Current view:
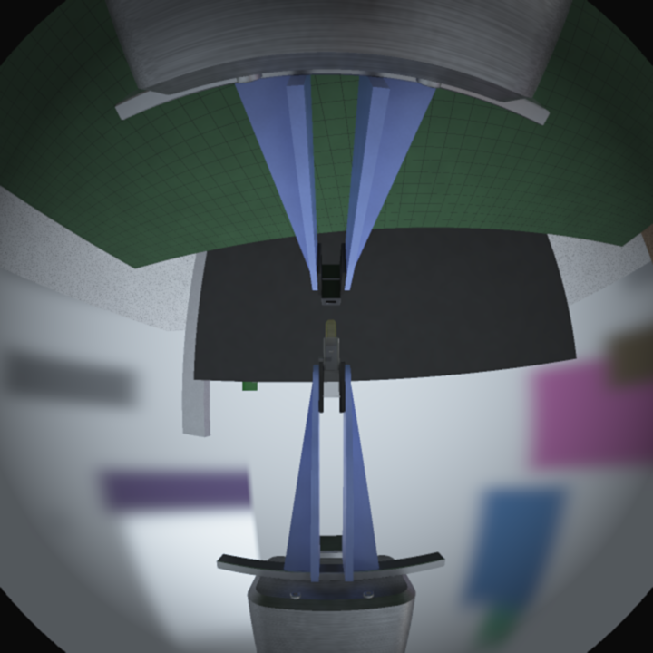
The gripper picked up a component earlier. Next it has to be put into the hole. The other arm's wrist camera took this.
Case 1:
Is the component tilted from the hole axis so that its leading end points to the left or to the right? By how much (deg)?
0°
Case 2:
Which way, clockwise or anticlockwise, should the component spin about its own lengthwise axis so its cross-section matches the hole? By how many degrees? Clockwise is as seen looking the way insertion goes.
Can't tell exactly from this view: somewhere between 6° clockwise and 38° anticlockwise. I'd look again from closer, or from another side.
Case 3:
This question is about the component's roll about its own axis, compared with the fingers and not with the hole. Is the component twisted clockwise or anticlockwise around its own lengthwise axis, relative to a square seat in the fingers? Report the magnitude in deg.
Can't tell exactly from this view: probably between 15° clockwise and 29° anticlockwise. A closer look or another angle would help.
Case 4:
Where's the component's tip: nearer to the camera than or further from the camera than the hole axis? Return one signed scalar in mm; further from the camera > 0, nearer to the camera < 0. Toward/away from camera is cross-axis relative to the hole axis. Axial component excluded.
5
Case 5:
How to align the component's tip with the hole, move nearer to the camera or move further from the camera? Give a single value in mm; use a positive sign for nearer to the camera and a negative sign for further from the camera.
5
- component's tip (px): [330, 320]
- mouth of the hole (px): [331, 302]
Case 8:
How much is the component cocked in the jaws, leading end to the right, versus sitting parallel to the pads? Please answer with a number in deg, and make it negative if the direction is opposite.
0
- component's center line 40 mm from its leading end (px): [331, 392]
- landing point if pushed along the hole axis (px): [330, 306]
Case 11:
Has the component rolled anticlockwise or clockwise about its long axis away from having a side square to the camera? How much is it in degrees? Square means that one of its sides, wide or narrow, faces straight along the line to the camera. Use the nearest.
Can't tell exactly from this view: somewhere between 19° clockwise and 25° anticlockwise. A closer look or another angle would help.
